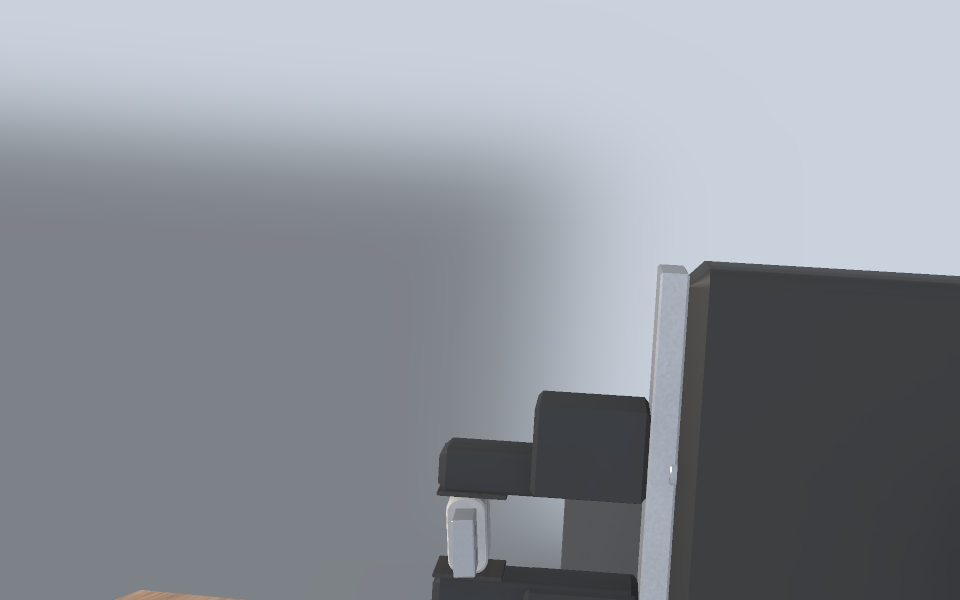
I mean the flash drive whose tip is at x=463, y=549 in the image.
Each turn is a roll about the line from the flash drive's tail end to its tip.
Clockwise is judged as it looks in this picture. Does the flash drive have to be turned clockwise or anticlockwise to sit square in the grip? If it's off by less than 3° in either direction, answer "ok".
clockwise
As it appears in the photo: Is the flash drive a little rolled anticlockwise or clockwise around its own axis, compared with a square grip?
anticlockwise
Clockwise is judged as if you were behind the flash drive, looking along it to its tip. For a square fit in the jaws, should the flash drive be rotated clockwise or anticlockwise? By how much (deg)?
5° anticlockwise
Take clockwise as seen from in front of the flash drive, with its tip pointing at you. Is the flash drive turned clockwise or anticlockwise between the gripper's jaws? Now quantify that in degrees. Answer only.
5° anticlockwise
